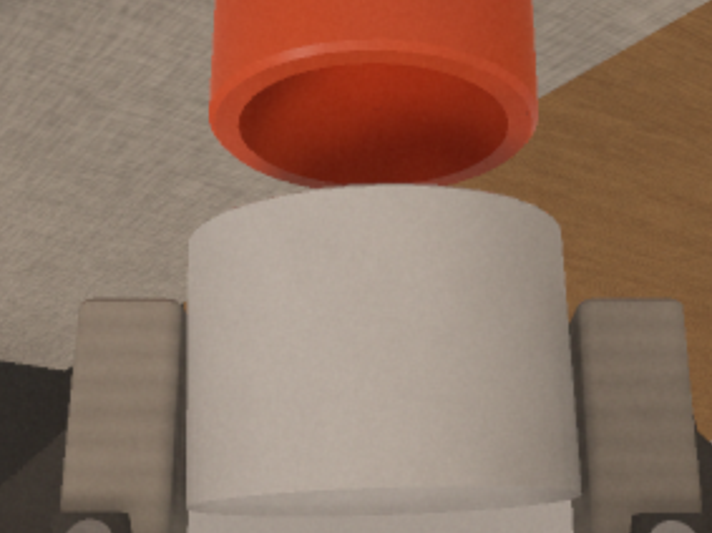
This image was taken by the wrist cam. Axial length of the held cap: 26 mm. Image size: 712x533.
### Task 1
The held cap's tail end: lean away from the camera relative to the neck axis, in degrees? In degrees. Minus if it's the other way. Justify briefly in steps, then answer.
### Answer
Leading end at [374, 244]
20 mm back along its center line: [381, 440]
If it were straight, that would be at [374, 437]
The difference has a component of 3.2 px away from the camera
At about 2.06 px/mm, that's 3.2 / 2.06 = 1.6 mm
Its tail end leans asin(1.6 / 20) = 5° that way, so its leading end points toward the camera
Answer: 5
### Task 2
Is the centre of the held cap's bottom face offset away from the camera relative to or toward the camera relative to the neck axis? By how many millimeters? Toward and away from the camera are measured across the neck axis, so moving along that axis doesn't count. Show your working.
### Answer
Leading end at [374, 244], neck at [373, 131]
Gap along the axis ≈ 10.9 mm
Pushed straight on, it lands at [374, 149]
Its miss has a component of 17.9 px away from the camera
Scale that way ≈ 4.25 px/mm
Offset = 17.9 / 4.25 = 4.2 mm
Answer: away, 4.2 mm
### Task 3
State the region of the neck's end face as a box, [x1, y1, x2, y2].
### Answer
[215, 50, 531, 193]
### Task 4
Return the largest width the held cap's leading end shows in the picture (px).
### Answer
373 px
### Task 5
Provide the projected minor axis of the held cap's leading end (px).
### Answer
107 px
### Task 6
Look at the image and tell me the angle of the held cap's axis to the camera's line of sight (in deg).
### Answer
73°
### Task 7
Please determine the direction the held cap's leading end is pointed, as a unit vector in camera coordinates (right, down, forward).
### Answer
[-0.03, -0.96, 0.27]
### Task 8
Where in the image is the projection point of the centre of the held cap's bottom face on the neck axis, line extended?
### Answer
[373, 229]
